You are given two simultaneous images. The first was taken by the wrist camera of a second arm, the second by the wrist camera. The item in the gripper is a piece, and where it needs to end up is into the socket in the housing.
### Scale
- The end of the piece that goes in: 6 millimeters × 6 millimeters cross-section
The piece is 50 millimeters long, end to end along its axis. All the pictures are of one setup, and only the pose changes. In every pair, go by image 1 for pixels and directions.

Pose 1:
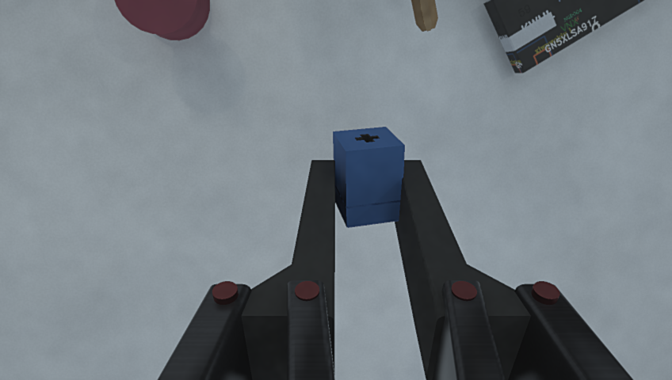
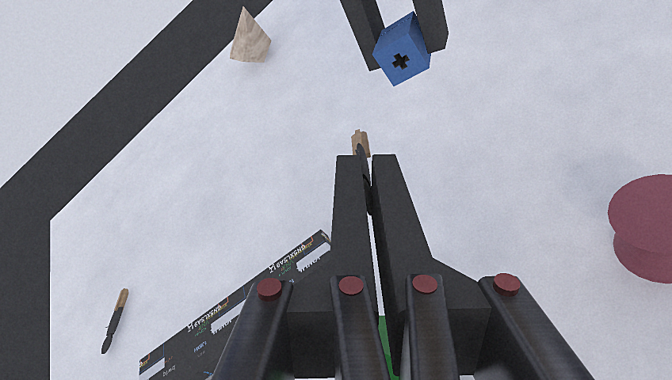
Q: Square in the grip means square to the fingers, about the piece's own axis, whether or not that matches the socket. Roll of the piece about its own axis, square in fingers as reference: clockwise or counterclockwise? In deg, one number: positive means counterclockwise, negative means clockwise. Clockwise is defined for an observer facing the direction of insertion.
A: +17
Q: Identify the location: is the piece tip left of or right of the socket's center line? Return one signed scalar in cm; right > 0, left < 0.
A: +1.56
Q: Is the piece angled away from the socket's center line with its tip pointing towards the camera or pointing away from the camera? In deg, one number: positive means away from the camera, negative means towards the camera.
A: +6
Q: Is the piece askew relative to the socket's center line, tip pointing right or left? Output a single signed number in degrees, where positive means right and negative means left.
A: +15
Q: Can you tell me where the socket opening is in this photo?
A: (367, 138)

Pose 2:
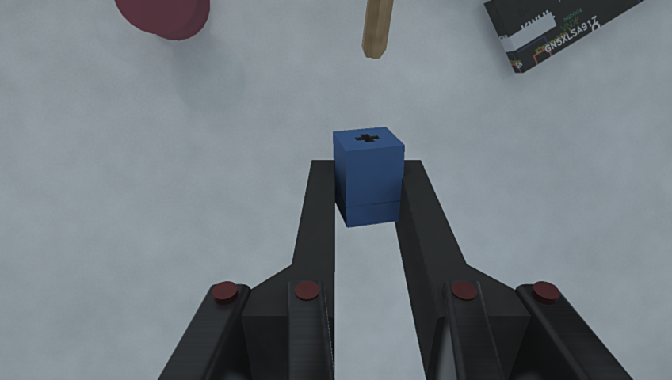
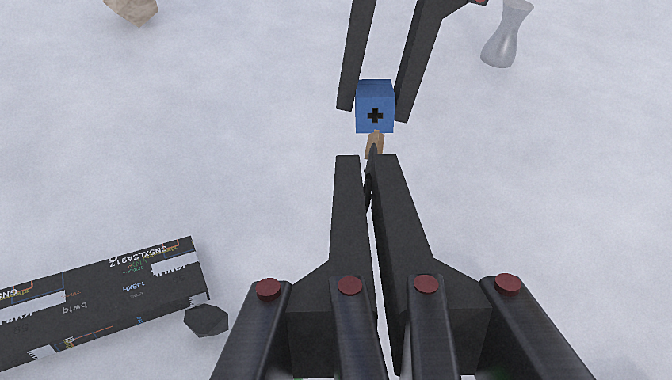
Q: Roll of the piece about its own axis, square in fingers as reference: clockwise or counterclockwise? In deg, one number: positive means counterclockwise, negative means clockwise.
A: 0
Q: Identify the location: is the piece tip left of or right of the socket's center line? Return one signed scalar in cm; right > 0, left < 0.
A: +0.11
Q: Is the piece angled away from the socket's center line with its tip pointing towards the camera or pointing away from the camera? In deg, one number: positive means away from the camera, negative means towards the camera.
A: -2
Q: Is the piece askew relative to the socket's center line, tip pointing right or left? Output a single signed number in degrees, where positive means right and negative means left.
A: -7
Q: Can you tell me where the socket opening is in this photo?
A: (367, 138)
